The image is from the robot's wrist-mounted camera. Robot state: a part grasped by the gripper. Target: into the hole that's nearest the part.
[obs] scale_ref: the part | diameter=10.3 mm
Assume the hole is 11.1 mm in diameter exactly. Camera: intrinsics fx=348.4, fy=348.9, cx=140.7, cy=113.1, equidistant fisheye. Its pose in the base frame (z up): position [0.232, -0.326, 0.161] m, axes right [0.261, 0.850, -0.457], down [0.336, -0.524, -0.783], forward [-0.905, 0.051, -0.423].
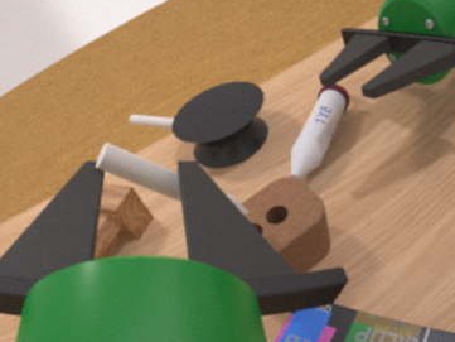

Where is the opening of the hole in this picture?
[251, 232]
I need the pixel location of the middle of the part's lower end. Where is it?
[246, 214]
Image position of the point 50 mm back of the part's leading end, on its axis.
[147, 174]
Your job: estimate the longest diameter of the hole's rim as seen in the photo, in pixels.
24 px
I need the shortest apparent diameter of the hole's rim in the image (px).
18 px
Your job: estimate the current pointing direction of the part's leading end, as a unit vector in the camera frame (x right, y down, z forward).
[0.88, 0.42, 0.22]
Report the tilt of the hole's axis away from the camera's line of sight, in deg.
39°
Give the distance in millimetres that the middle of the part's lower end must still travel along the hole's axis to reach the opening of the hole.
11.4 mm
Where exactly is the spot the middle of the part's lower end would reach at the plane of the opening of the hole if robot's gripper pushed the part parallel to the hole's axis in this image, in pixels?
[252, 228]
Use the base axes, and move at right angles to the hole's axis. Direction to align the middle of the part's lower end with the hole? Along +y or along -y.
-y
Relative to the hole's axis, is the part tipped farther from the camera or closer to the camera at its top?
Farther
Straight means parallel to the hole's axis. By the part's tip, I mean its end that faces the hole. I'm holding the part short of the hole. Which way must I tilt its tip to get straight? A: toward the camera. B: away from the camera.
B
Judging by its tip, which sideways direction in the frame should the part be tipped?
Left
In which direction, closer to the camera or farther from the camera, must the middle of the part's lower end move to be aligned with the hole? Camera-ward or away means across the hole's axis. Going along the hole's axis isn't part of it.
Closer
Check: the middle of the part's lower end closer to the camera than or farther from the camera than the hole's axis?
Farther
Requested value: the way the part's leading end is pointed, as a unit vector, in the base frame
[0.17, 0.54, -0.82]
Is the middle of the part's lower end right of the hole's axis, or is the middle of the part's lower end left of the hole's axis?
Right
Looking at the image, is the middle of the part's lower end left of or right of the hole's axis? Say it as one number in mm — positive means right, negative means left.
1.5
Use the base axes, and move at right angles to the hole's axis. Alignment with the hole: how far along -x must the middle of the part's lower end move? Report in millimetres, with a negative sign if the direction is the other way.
-1.4
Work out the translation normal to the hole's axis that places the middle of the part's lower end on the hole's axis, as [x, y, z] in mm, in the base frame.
[1.4, -1.8, 0.0]
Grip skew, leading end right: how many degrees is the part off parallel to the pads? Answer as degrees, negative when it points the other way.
62
